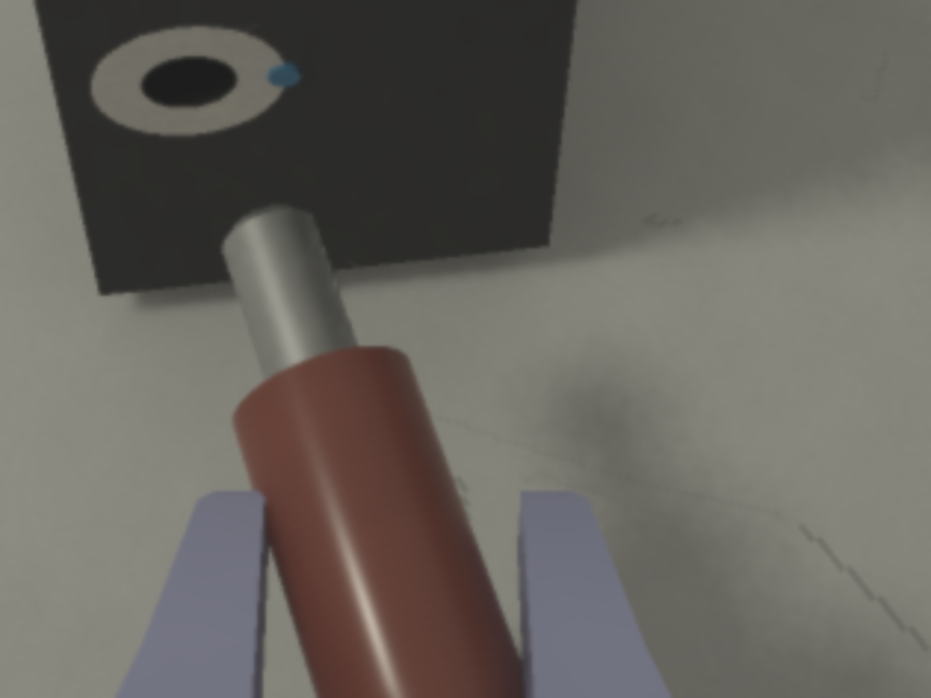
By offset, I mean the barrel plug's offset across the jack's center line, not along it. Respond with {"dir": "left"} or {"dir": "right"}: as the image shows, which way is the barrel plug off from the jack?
{"dir": "right"}
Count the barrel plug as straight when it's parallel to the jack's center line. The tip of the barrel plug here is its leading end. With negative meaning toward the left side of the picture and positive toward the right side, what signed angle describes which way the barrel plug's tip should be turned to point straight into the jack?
+12°
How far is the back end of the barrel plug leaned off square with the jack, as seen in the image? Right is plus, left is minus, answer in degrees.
12°
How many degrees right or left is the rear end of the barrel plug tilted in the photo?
12° right.
